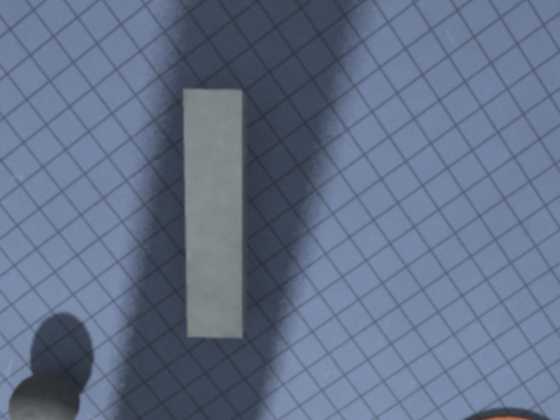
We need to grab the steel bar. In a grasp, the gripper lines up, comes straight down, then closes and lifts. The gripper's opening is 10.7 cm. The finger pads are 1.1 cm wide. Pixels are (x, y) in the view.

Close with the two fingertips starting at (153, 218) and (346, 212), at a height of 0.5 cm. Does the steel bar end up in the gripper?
Yes.
